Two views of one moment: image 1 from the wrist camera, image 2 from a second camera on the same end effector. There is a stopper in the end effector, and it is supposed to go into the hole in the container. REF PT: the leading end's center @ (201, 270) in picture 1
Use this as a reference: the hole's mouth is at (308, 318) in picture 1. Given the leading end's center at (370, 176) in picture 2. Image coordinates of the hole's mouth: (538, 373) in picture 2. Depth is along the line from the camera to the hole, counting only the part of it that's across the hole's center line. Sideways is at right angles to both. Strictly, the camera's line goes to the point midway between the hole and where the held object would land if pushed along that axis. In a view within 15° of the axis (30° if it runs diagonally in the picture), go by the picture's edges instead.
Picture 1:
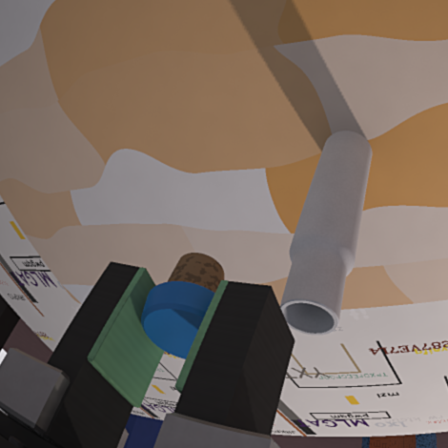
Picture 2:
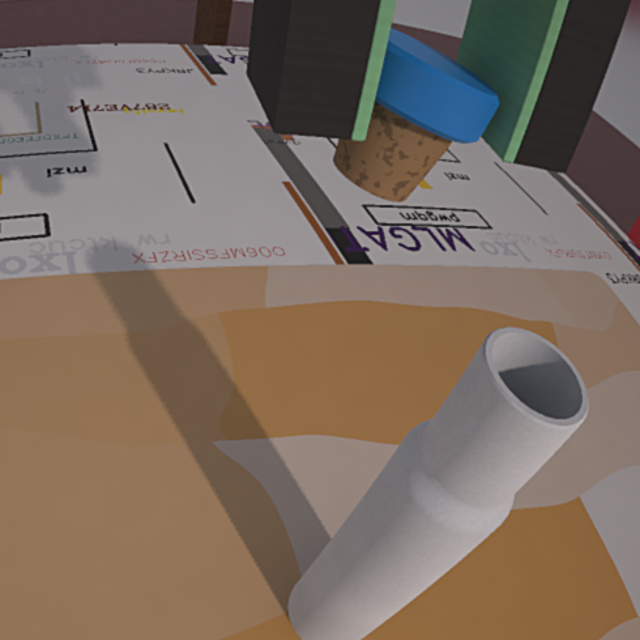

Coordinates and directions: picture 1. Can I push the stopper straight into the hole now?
No. Tilt the stopper's tail end 9° left and 5° to the far side, pivoting on its leading end. Move the stopper 36.1 mm right and 18.6 mm to the far side. Then push it straight in.
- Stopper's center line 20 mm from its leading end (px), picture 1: (188, 326)
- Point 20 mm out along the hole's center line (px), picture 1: (298, 369)
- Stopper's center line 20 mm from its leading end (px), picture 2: (424, 74)
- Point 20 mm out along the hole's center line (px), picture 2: (605, 277)
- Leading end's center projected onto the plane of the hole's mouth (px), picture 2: (354, 225)
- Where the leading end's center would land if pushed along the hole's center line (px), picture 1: (212, 245)
